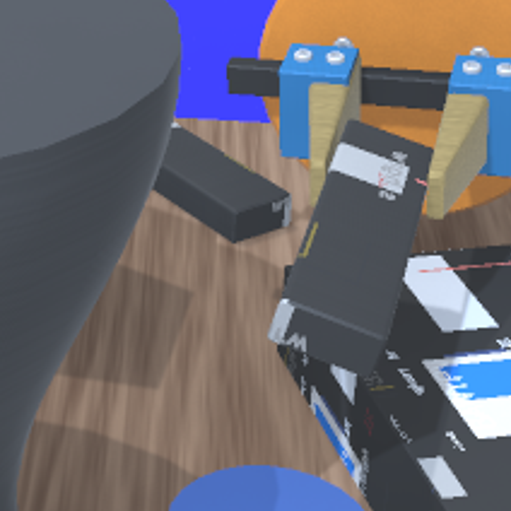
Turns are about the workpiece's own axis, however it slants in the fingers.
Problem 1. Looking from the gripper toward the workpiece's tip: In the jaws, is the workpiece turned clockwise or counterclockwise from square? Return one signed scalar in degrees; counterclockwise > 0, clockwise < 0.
18

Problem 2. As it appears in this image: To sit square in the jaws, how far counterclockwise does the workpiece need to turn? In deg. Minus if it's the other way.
18

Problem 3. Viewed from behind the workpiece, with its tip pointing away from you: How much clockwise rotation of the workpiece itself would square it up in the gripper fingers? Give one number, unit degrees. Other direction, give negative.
18
